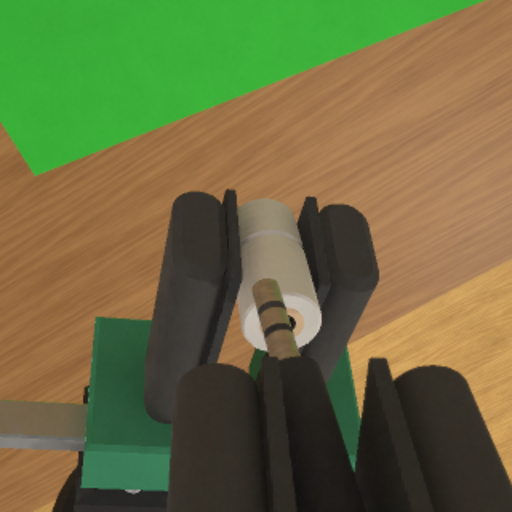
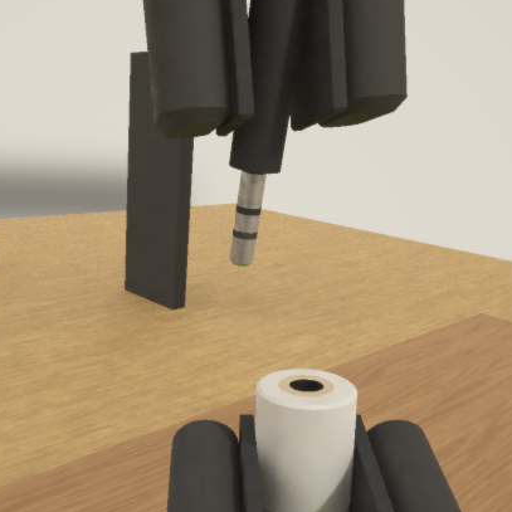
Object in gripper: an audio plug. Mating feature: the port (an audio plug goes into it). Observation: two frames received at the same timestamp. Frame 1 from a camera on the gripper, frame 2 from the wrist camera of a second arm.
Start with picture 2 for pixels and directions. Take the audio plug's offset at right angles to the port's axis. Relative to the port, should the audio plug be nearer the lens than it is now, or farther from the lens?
Nearer
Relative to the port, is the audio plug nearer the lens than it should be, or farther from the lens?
Farther
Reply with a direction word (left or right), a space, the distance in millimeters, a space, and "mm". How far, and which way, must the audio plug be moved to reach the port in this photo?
right 9.2 mm
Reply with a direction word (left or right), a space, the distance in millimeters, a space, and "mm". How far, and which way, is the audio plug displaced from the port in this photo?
left 9.2 mm
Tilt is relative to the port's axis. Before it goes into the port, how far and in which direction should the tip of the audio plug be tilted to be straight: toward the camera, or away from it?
7° toward the camera
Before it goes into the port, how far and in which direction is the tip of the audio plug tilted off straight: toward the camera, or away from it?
7° away from the camera
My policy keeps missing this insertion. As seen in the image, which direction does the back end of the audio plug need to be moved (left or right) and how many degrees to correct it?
Left, 8 degrees
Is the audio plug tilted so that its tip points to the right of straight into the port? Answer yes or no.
no
